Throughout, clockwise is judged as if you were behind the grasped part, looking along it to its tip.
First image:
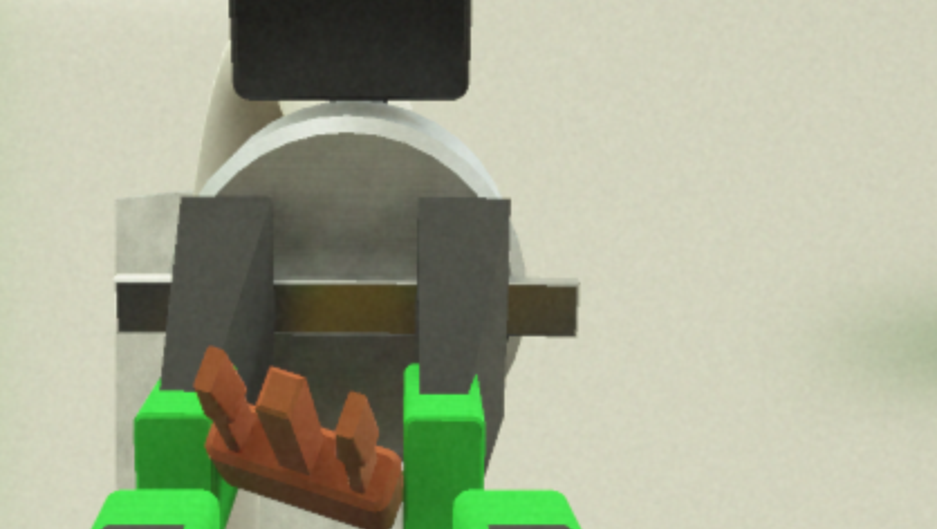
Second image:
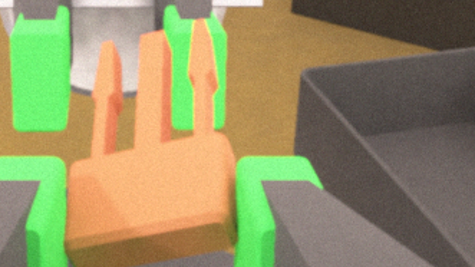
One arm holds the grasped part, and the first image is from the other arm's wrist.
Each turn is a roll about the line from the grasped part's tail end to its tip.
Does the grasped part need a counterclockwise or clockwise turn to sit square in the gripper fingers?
Clockwise
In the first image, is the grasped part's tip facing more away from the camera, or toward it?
Toward
